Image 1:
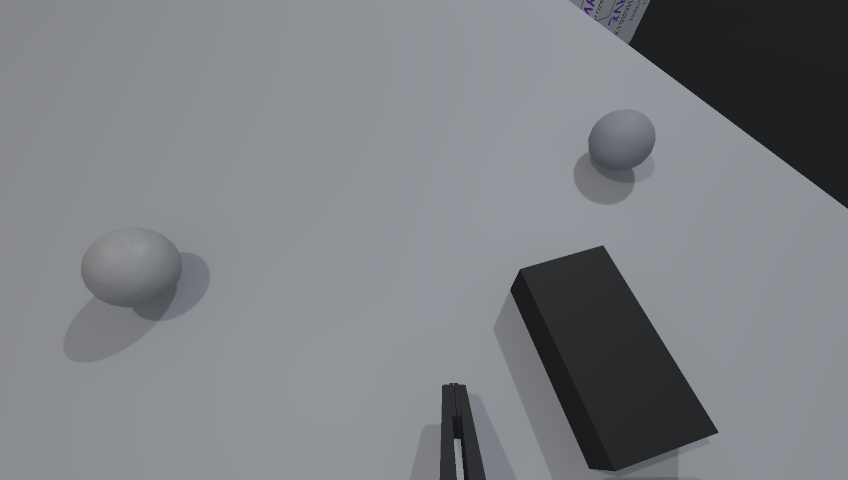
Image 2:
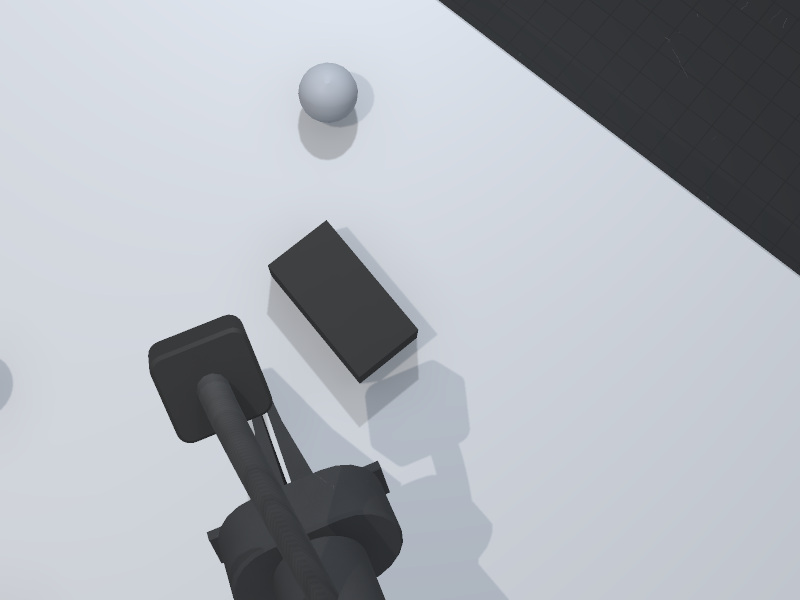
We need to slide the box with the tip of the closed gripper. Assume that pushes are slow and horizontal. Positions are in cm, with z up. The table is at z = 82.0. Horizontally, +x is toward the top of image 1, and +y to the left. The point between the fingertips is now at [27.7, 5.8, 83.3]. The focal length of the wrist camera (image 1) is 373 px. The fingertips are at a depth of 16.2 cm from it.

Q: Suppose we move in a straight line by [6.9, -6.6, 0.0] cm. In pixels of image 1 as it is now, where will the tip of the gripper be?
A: [575, 252]

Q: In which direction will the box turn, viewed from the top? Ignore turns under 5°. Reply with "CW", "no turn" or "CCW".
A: CW
